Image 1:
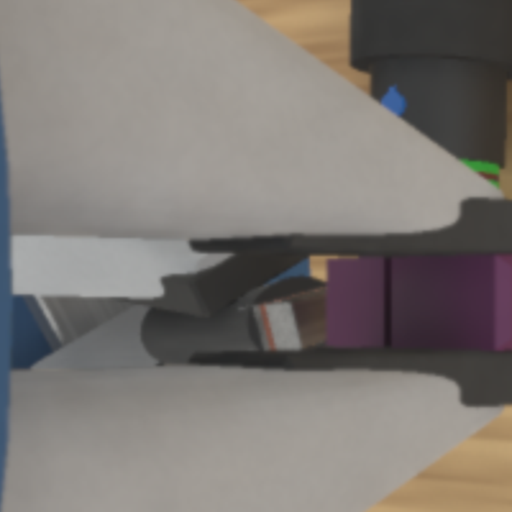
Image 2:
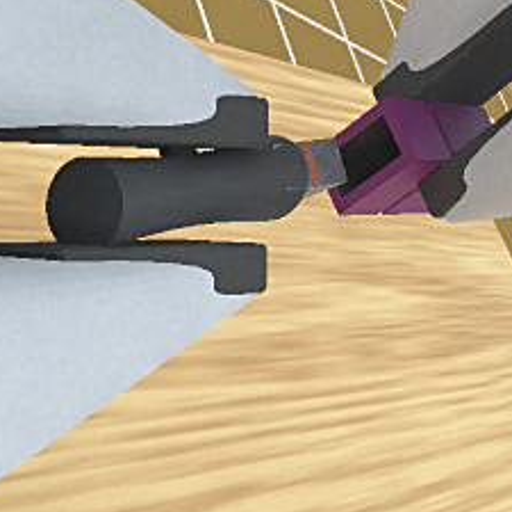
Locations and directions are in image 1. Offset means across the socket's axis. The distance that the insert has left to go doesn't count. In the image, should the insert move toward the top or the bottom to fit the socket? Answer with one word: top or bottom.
top

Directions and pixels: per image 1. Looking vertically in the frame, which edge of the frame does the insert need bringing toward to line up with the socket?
The top edge

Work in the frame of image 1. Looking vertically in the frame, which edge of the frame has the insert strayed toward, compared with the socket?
The bottom edge

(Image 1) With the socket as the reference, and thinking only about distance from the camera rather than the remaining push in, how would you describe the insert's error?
Further from the camera than the target

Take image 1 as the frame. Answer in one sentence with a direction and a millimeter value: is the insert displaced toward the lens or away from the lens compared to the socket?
It is displaced 1.6 mm away from the lens.

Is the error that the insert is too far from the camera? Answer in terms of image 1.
Yes

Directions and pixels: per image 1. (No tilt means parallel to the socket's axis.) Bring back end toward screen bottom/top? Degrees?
Toward screen top, 3°

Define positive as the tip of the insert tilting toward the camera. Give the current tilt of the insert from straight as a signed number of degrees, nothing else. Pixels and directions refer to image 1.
8

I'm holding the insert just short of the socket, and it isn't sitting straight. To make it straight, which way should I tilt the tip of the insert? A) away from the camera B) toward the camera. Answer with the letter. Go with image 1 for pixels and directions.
A
